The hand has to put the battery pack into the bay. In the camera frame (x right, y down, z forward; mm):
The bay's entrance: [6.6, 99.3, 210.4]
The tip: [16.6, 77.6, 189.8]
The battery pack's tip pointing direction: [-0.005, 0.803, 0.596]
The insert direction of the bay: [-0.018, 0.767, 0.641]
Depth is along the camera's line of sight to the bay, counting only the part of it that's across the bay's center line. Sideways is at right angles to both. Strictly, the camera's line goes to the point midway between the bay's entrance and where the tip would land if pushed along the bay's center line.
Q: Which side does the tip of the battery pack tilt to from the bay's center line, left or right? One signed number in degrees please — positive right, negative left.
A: 1
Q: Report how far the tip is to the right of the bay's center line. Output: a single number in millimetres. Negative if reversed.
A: 9.6
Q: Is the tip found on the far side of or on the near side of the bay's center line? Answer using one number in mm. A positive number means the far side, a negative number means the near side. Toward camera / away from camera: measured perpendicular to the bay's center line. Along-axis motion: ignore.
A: -0.4
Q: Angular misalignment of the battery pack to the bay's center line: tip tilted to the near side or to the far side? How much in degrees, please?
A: 3 degrees to the near side
